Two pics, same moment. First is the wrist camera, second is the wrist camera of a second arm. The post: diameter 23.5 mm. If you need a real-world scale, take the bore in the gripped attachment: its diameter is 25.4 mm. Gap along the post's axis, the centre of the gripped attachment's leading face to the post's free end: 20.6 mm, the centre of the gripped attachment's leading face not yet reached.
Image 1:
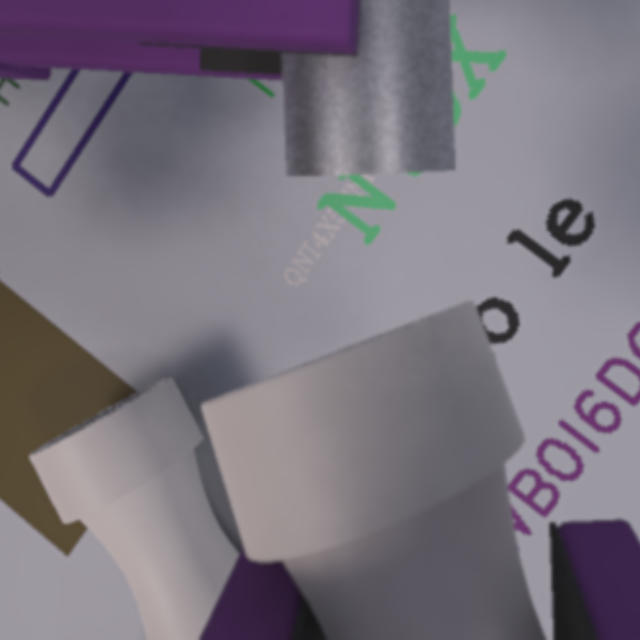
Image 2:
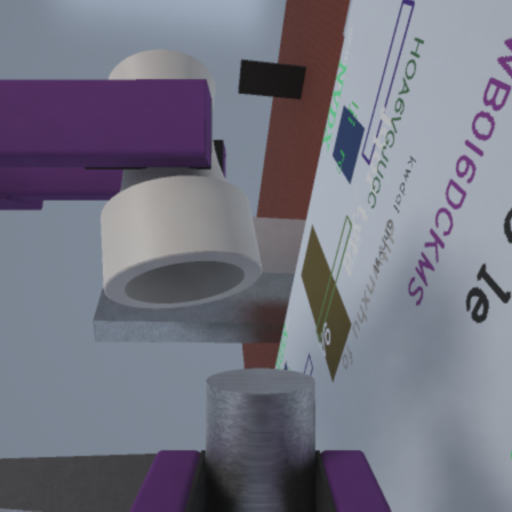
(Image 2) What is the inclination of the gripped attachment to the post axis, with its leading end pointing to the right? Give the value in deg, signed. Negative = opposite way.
+9
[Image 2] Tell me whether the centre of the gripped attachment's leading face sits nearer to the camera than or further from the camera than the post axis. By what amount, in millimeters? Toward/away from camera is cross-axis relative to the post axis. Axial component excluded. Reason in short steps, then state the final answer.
Image 2: leading end at (186, 284), post at (260, 379)
Image 1: leading end at (341, 349), post at (371, 173)
Let g be the gap along the axis, d the offset away from image 2's camera, and s the offset to the right in image 2
s ≈ -16.2 mm
In image 2 it looks 19.4 mm out along the axis: 0.98 g + 0.22 d + 0.02 s = 19.4
In image 1 it looks -4.4 mm across the axis (right is positive): 0.99 d + 0.15 s = -4.4
Solving: g = 20.6 mm, d = -2.0 mm
Final answer: nearer, 2.0 mm
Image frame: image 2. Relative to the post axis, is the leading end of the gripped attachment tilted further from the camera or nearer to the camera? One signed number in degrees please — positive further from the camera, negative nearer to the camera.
-20
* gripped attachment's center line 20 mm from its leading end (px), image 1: (399, 517)
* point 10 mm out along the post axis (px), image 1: (374, 244)
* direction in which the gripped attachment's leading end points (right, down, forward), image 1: [-0.35, -0.92, 0.17]
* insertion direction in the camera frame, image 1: [-0.04, -1.00, -0.01]
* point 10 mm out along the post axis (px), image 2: (260, 332)
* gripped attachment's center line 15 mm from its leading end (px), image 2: (178, 222)
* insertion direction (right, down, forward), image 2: [0.00, 1.00, -0.09]
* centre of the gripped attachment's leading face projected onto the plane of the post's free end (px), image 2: (184, 383)
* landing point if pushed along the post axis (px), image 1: (334, 175)
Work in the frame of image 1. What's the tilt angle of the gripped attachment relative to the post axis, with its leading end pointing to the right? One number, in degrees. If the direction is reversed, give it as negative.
-17
